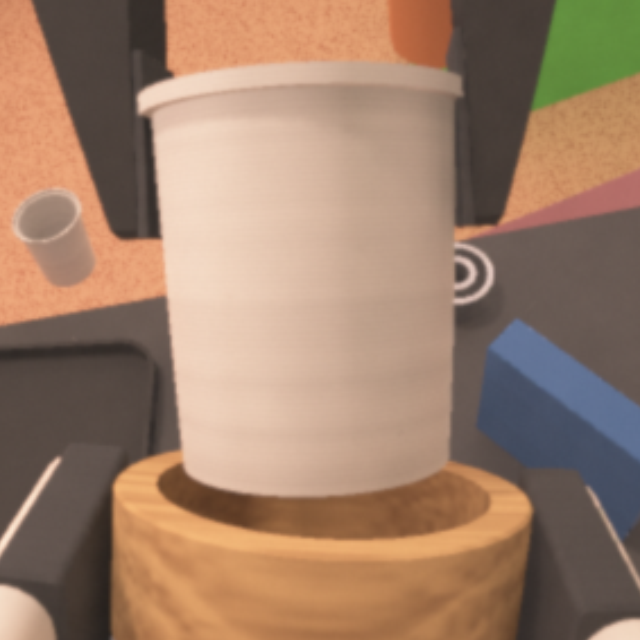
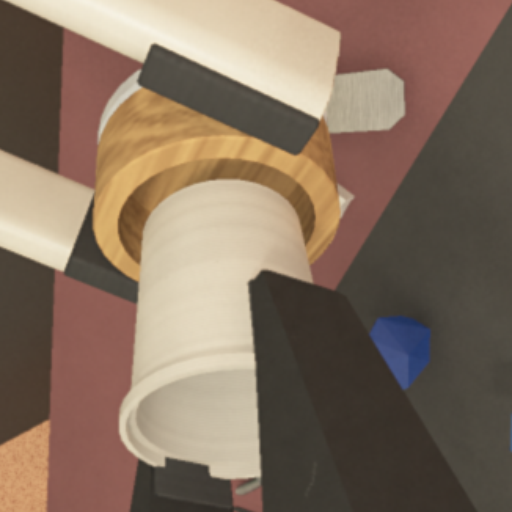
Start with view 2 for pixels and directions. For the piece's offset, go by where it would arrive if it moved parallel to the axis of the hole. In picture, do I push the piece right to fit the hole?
No

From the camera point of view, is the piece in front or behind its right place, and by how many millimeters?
In front, 0.8 mm

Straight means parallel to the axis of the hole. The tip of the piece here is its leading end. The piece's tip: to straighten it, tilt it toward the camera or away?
Toward, by 5°.

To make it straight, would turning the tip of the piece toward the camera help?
Yes
